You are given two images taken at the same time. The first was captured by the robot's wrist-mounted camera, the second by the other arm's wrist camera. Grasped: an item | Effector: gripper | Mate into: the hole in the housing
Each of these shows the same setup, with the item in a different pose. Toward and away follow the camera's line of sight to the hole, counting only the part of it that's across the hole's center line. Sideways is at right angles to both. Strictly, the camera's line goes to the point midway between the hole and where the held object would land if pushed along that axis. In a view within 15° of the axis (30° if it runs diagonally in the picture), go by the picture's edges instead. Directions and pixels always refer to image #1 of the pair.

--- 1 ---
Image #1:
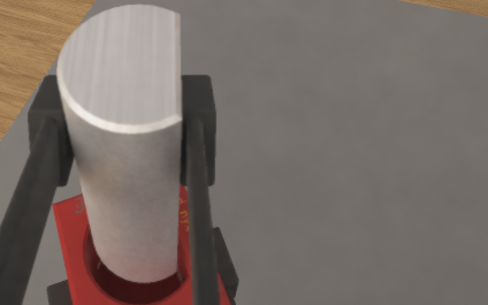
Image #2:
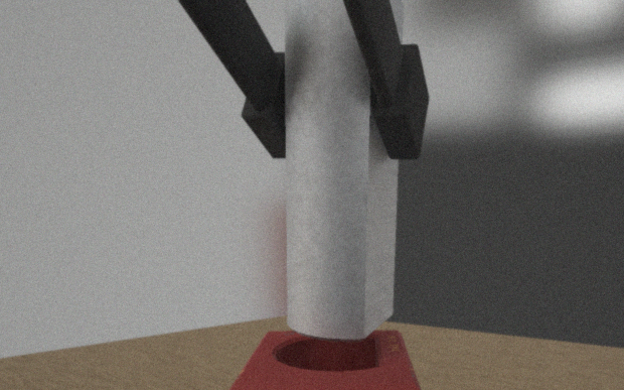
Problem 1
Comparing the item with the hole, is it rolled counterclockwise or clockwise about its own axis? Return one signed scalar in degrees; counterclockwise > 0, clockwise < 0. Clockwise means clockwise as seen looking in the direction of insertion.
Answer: -19
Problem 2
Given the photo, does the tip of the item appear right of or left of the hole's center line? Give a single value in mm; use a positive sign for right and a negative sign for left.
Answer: +1.9
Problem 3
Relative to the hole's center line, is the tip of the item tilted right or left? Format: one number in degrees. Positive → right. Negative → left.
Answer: -2
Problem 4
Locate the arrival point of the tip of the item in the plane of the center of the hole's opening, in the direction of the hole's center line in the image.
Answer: (147, 234)
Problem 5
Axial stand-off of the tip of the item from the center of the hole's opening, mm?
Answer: 6.2 mm

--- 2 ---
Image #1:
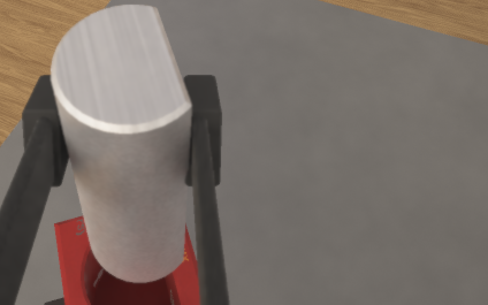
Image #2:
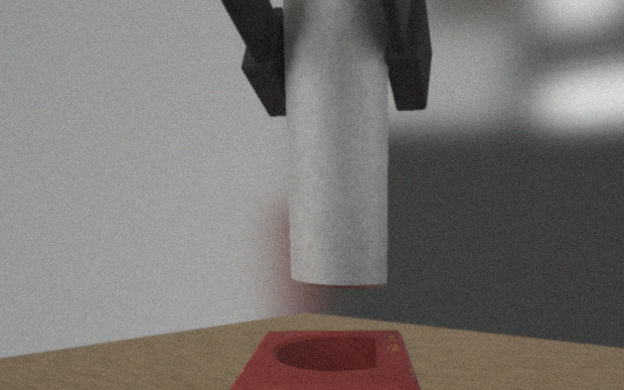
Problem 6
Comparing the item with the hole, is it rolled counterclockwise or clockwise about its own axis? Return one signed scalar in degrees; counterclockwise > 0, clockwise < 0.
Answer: 0
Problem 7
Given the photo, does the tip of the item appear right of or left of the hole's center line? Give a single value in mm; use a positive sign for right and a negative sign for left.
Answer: +2.2
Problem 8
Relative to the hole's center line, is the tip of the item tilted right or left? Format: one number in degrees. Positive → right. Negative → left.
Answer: 0
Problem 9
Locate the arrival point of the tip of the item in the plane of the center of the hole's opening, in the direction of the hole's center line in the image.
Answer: (143, 248)
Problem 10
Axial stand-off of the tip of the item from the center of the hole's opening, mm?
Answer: 18.4 mm

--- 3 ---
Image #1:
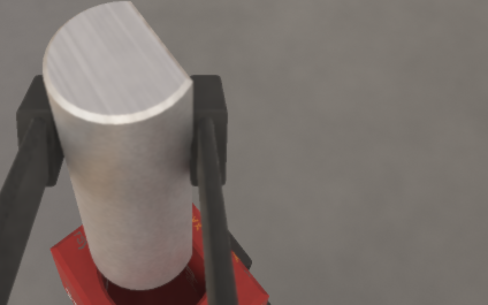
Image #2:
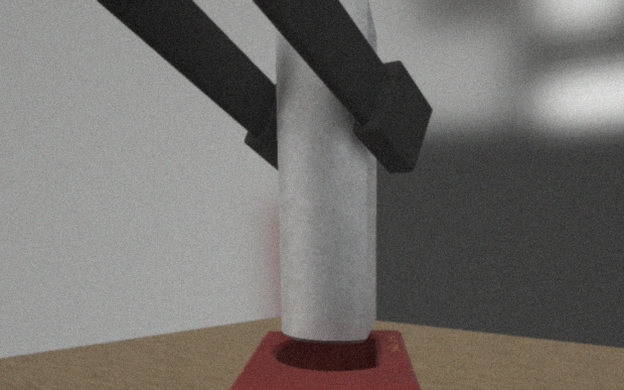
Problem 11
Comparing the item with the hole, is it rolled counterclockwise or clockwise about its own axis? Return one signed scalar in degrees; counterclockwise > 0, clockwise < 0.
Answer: -7
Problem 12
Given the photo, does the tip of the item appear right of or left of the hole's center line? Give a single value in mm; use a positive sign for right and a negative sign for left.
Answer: -3.9
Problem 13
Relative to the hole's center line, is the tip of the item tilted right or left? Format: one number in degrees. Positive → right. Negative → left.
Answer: +1
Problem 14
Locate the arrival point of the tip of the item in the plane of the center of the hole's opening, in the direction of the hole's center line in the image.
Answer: (143, 237)
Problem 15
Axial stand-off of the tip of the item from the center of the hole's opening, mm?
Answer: 3.1 mm

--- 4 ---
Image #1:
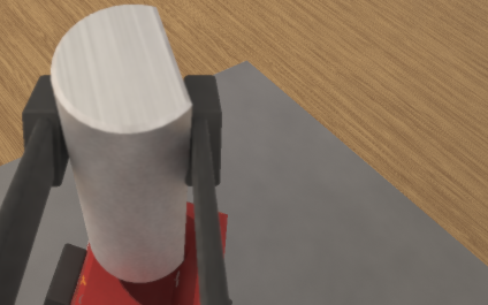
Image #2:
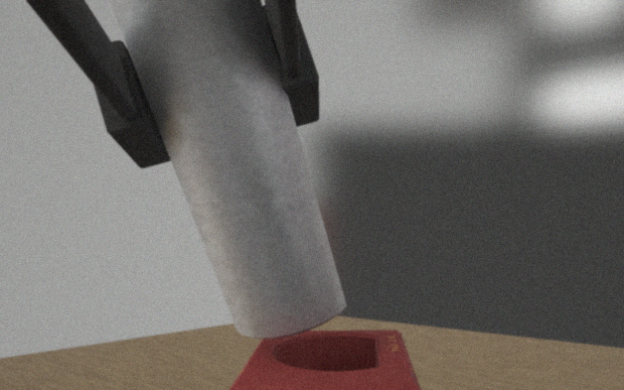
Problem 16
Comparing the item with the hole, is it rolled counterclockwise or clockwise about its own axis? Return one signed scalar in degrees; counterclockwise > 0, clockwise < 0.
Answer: +27
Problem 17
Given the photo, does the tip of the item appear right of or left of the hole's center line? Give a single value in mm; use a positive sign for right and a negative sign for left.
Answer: -11.1
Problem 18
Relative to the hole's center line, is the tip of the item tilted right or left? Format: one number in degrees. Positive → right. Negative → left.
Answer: +10
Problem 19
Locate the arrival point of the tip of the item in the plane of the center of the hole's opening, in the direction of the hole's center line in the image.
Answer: (132, 246)
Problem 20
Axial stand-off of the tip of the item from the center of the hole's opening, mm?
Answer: 11.2 mm

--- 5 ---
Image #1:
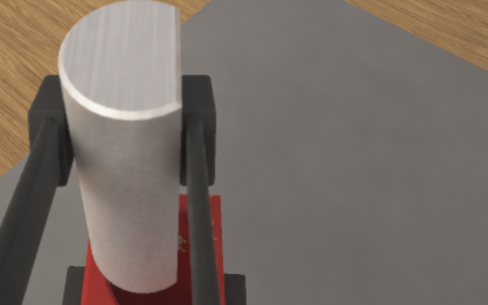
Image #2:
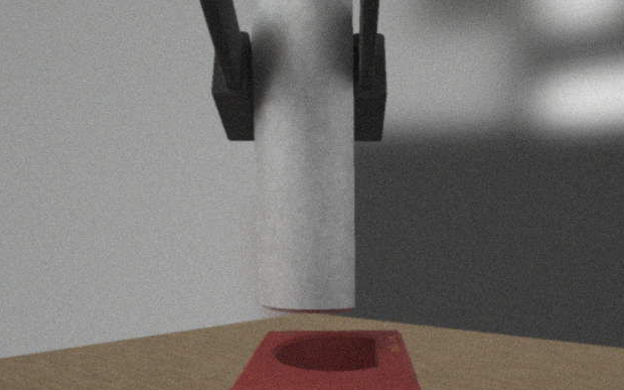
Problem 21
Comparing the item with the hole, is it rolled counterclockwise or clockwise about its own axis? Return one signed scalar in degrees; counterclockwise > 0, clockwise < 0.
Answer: +1
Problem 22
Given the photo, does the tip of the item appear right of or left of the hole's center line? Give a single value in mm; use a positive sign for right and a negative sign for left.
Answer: -5.0
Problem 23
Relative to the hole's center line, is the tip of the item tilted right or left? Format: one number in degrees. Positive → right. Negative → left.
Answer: 0
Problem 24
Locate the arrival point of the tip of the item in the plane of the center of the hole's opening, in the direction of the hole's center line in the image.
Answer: (146, 251)
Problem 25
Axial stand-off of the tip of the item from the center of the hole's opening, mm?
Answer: 11.9 mm
